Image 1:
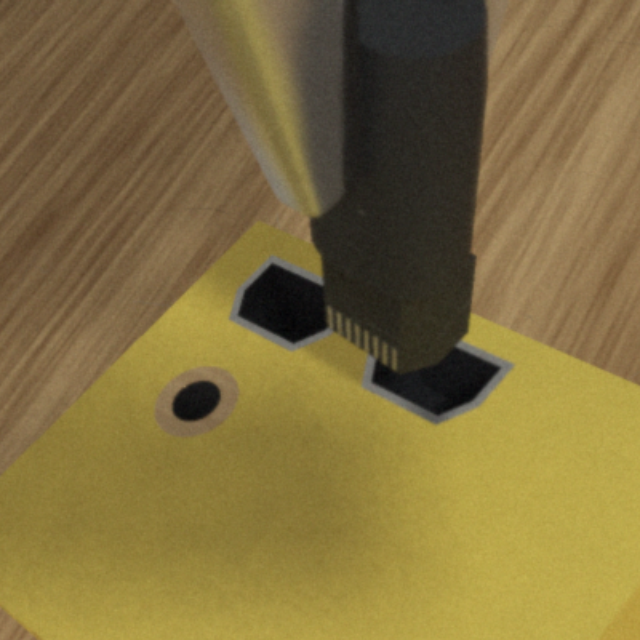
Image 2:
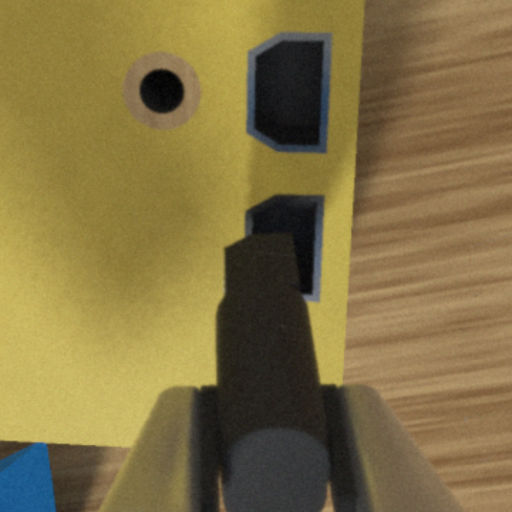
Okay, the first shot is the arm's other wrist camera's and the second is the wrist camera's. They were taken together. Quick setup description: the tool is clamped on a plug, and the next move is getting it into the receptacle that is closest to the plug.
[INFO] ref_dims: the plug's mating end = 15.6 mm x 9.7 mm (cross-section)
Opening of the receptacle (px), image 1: (428, 371)
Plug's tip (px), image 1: (389, 325)
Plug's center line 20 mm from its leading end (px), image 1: (389, 186)
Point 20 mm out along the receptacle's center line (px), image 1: (394, 249)
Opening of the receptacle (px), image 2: (283, 248)
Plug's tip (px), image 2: (256, 277)
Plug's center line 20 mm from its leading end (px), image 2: (265, 367)
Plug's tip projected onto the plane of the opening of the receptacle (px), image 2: (259, 247)
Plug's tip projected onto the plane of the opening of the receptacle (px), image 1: (410, 392)
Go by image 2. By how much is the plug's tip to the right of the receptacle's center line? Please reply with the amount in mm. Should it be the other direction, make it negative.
-4
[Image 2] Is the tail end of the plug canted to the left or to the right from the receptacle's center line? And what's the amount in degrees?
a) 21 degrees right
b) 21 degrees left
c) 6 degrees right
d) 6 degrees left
c
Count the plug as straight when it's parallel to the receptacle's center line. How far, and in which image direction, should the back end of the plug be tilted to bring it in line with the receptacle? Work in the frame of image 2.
6° to the left
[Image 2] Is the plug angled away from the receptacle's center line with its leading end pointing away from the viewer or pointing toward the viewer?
Toward
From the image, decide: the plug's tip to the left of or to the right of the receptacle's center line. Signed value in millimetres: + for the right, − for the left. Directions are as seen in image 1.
-3
